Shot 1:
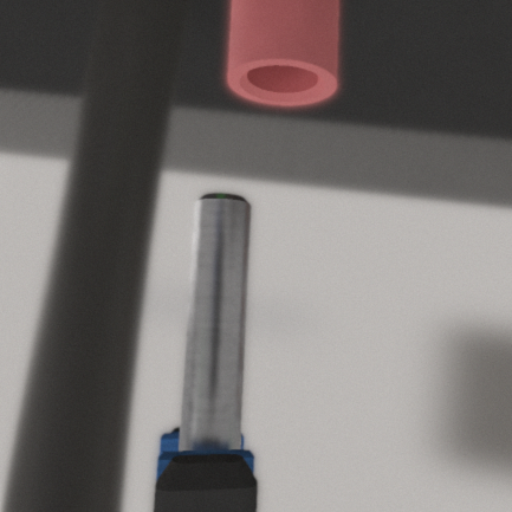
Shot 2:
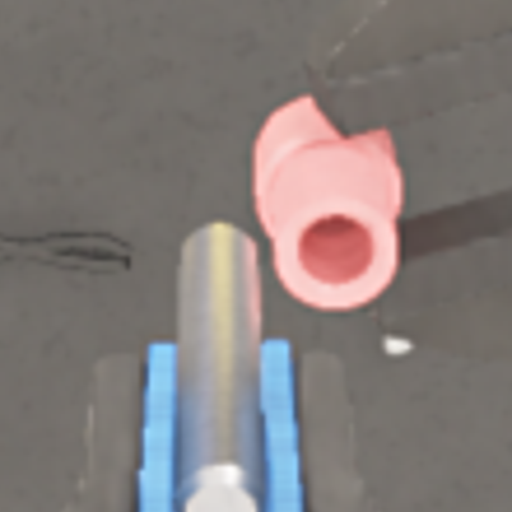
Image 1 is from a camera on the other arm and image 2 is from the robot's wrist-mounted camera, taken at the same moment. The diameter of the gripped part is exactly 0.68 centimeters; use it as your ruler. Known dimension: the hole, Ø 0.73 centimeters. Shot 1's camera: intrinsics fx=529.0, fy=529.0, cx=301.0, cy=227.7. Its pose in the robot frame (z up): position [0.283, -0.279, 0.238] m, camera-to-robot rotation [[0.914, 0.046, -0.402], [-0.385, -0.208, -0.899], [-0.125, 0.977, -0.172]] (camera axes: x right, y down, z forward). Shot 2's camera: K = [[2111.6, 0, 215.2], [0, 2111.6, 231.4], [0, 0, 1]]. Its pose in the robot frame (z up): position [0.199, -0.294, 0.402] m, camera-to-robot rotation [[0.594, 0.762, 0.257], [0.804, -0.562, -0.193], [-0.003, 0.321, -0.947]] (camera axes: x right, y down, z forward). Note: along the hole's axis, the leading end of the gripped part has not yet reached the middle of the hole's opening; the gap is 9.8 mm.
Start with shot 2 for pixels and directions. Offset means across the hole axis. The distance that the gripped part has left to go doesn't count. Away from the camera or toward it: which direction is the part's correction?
Away from the camera.
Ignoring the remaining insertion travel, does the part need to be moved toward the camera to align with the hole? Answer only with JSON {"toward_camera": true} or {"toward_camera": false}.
{"toward_camera": false}
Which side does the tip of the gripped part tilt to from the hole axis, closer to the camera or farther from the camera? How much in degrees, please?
0 degrees
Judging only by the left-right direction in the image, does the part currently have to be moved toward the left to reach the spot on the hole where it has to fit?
No
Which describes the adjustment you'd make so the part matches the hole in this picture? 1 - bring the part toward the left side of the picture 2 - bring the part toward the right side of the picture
2
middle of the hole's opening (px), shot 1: (282, 85)
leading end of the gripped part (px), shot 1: (224, 196)
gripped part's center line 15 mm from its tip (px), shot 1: (216, 326)
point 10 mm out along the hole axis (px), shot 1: (278, 179)
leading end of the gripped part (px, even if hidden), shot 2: (218, 254)
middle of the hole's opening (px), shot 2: (336, 253)
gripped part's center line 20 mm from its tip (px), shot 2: (219, 359)
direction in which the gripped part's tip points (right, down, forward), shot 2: [0.00, -0.41, 0.91]
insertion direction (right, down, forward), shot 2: [0.00, -0.41, 0.91]
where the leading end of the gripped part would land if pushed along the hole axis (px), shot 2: (218, 210)
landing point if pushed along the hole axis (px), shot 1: (228, 117)
